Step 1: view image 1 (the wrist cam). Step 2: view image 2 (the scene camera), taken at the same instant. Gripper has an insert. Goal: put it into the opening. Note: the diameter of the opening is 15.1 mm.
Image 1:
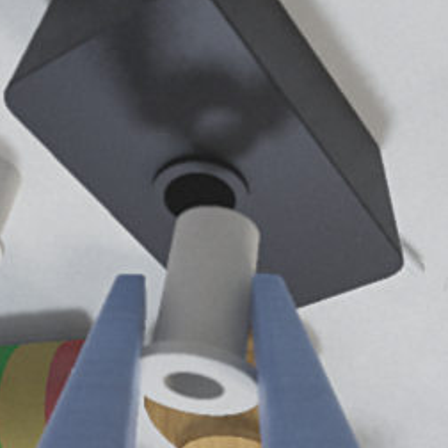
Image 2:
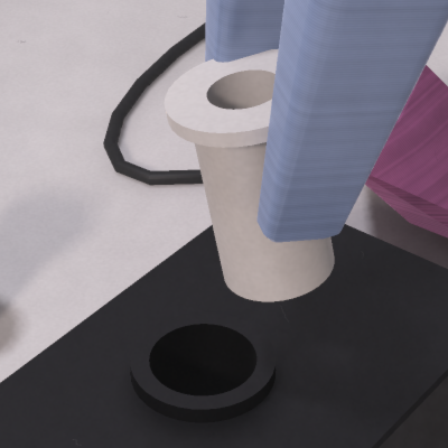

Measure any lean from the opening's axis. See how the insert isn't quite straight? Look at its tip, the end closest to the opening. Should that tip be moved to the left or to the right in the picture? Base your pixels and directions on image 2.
Left
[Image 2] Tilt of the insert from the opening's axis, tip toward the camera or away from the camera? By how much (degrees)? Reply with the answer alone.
Toward, 1.4°
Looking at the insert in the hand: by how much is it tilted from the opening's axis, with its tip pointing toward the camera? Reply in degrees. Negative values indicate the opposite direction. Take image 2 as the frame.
1.4
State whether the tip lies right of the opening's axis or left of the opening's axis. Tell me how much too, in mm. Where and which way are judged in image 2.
Right, 10.2 mm
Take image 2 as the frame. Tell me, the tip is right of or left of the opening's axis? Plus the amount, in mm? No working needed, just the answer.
Right, 10.2 mm
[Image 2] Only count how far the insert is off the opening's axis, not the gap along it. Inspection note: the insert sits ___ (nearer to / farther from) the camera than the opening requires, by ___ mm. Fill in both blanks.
Nearer to, 1.2 mm
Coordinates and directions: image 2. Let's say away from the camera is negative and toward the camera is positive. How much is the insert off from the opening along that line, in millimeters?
+1.2 mm
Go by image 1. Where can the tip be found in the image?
[217, 232]
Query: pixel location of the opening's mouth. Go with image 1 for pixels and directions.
[199, 199]
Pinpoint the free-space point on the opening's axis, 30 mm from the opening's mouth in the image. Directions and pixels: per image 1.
[186, 325]
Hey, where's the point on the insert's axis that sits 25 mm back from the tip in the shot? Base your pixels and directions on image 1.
[195, 371]
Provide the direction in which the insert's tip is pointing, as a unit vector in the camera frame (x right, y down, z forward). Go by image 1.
[0.16, -0.67, 0.72]
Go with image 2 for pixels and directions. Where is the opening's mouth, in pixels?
[203, 358]
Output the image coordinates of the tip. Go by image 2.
[278, 266]
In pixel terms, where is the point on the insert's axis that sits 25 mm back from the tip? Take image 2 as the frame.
[247, 104]
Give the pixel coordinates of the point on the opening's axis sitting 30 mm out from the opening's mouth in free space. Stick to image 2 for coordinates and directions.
[200, 181]
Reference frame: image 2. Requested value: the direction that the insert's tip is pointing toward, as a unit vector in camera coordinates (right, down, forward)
[0.17, 0.83, 0.53]
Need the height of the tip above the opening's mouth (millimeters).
17.2 mm
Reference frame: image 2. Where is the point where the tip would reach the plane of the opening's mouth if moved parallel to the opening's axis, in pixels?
[276, 364]
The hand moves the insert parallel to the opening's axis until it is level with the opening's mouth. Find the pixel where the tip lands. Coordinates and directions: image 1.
[221, 166]
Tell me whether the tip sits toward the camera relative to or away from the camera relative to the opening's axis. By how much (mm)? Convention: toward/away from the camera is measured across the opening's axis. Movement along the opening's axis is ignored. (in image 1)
Toward, 9.6 mm
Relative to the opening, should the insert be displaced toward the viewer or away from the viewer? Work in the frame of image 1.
Away from the viewer
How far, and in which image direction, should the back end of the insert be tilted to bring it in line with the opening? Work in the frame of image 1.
3.9° to the right
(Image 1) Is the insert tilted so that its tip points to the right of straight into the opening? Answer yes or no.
yes
